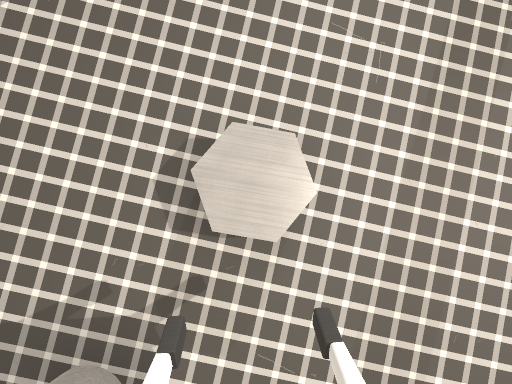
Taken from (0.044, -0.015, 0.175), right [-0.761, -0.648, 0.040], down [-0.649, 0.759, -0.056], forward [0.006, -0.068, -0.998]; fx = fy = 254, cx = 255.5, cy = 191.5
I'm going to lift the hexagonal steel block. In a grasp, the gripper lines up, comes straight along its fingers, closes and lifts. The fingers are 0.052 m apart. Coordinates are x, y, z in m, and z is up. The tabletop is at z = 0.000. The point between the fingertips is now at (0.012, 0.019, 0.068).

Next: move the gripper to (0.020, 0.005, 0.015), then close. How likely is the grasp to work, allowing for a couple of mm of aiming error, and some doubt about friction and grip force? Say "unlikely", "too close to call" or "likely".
unlikely

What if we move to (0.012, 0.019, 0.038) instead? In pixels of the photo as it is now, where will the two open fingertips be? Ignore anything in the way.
(199, 296) and (298, 291)

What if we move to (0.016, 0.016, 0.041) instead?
(195, 289) and (296, 284)

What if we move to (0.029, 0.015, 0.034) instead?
(181, 268) and (277, 264)

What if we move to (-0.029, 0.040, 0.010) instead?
(234, 350) and (316, 345)
